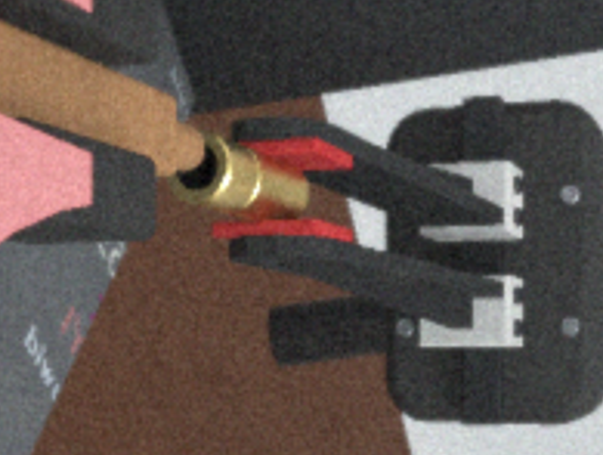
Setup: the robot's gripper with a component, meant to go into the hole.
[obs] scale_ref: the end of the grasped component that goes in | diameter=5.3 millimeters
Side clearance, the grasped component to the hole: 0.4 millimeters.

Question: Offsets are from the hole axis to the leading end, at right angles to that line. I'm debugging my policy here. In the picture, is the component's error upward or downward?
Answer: Upward
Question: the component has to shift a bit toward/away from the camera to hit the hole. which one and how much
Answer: away, 4.5 mm
